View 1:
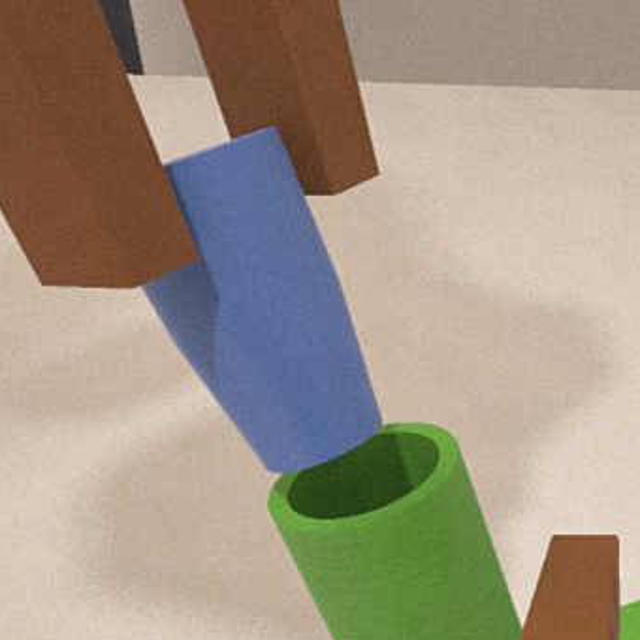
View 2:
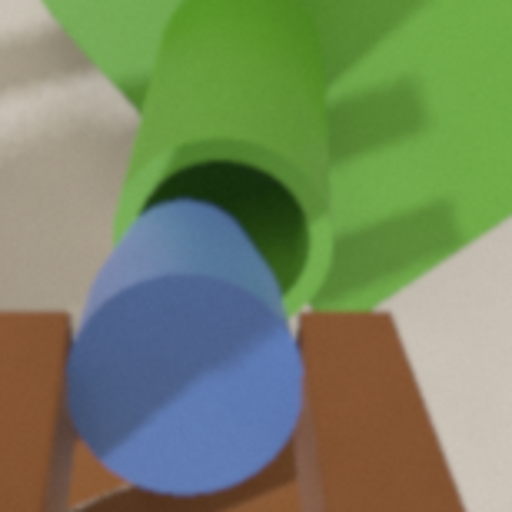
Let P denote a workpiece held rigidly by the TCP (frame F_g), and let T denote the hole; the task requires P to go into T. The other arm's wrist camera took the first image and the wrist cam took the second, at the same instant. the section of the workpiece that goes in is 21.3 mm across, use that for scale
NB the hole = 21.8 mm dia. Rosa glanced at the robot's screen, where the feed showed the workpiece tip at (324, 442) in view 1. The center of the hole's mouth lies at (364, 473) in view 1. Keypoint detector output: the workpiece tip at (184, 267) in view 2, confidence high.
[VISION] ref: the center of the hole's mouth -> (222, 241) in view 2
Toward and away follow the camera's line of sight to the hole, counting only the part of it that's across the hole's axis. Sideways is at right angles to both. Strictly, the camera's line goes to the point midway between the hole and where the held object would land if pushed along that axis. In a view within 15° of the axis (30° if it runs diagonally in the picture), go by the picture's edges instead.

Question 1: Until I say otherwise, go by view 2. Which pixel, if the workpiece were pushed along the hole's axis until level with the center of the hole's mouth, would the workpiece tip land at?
(188, 240)
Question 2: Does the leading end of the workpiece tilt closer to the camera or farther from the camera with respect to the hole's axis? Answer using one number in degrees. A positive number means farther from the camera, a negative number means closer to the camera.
9
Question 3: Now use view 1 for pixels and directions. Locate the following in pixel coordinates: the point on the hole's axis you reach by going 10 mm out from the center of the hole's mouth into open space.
(338, 411)
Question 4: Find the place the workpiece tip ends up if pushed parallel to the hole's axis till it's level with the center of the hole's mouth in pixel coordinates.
(345, 489)
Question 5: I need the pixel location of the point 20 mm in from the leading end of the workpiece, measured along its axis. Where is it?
(252, 299)
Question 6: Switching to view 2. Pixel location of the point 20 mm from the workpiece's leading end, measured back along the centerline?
(184, 325)
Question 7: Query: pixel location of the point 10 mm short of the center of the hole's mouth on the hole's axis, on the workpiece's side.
(218, 278)
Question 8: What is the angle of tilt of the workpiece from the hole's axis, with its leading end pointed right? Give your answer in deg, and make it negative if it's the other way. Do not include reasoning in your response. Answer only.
-3
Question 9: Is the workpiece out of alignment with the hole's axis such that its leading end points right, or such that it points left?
left
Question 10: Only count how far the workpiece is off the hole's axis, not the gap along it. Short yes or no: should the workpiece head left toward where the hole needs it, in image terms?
No
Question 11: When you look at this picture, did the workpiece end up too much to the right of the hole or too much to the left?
left
